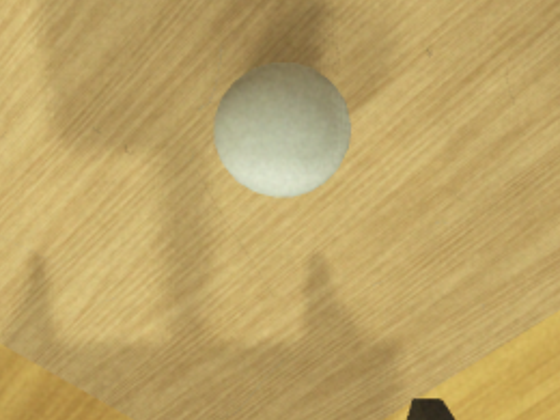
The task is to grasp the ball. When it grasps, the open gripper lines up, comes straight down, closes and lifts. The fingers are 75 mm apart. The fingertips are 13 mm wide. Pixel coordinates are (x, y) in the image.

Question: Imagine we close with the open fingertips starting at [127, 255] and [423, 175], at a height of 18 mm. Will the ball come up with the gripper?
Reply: No
